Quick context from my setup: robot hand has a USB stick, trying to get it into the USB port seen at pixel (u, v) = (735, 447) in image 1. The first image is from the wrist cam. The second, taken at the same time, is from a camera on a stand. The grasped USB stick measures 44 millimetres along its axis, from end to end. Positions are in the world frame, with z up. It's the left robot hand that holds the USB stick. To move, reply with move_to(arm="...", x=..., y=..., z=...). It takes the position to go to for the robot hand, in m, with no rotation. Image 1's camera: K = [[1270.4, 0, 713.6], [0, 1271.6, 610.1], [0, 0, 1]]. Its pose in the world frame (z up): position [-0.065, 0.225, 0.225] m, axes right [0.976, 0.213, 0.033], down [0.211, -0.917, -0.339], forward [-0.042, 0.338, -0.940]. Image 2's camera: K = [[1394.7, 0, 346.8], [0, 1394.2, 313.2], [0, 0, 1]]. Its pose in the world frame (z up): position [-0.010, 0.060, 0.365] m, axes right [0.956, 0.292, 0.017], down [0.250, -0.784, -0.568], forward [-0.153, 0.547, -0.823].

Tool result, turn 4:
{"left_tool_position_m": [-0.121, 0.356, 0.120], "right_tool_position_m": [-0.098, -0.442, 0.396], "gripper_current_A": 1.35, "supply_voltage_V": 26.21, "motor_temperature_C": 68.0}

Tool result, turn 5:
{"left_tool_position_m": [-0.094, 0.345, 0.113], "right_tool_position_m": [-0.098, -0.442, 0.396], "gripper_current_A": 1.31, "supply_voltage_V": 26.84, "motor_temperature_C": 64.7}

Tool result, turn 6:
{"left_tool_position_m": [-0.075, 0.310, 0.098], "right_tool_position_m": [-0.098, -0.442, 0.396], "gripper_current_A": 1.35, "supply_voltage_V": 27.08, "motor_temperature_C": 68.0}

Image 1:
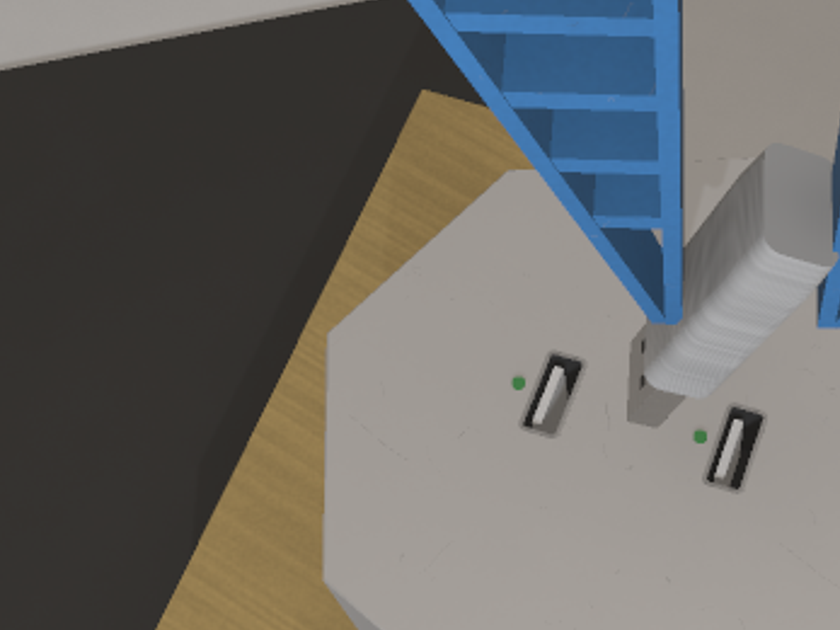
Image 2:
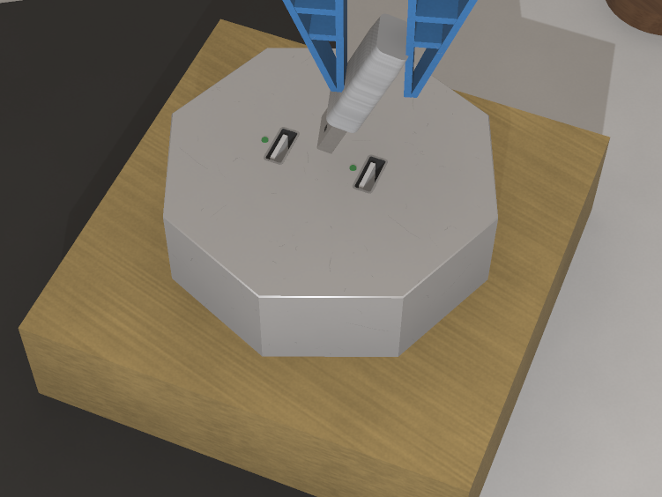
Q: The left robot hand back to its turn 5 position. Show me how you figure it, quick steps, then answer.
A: Now at [-0.075, 0.310, 0.098]
Move by [-0.019, 0.035, 0.015]
x: -0.075 - 0.019 = -0.094
y: 0.310 + 0.035 = 0.345
z: 0.098 + 0.015 = 0.113
Answer: move_to(arm="left", x=-0.094, y=0.345, z=0.113)
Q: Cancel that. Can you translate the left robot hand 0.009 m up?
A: move_to(arm="left", x=-0.075, y=0.310, z=0.107)
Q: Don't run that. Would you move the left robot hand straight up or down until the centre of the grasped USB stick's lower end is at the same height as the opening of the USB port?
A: move_to(arm="left", x=-0.075, y=0.310, z=0.087)
